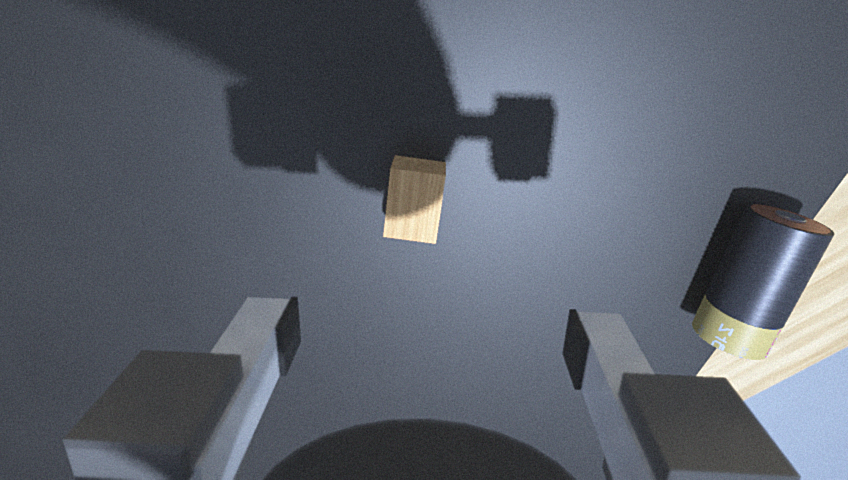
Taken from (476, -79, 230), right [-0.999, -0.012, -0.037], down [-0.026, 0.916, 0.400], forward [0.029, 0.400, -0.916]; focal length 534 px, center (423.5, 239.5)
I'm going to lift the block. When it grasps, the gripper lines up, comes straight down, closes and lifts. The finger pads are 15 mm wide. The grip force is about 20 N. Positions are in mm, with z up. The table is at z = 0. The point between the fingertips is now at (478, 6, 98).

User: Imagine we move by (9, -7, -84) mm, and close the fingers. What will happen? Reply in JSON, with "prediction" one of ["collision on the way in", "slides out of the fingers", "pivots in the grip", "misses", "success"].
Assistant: {"prediction": "success"}

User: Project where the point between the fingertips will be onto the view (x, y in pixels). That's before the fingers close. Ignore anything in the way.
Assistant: (416, 203)
